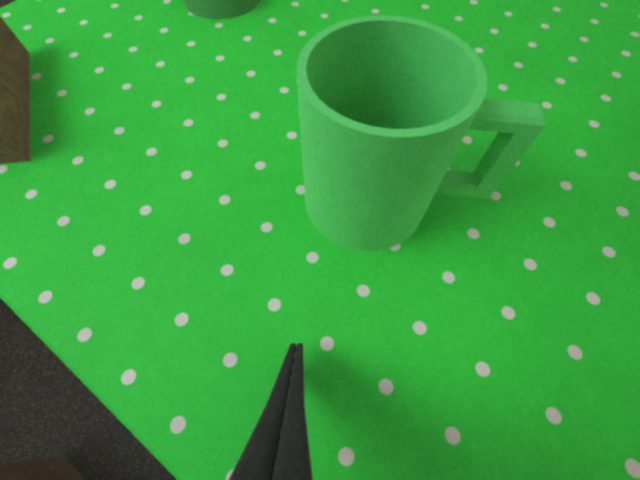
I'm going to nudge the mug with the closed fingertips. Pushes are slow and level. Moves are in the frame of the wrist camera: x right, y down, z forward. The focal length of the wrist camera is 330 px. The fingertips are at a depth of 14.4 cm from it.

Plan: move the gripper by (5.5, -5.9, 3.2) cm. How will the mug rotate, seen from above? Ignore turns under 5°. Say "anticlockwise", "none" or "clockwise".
anticlockwise
